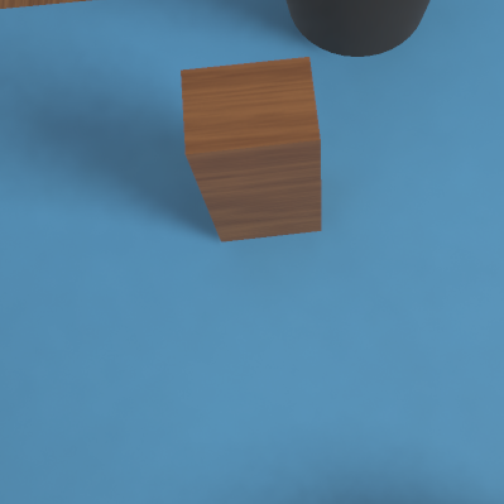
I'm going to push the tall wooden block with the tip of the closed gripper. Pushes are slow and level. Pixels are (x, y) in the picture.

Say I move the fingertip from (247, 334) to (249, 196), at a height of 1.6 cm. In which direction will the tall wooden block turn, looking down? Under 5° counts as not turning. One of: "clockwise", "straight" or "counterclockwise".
clockwise
